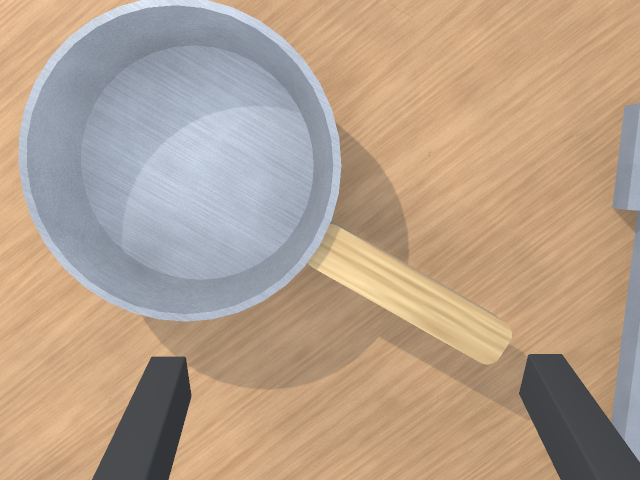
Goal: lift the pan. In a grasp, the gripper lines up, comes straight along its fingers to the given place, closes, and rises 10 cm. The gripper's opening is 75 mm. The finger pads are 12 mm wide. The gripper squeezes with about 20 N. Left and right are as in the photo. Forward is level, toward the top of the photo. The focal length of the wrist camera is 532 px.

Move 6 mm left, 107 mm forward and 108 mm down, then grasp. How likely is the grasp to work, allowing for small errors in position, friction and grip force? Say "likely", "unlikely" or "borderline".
unlikely
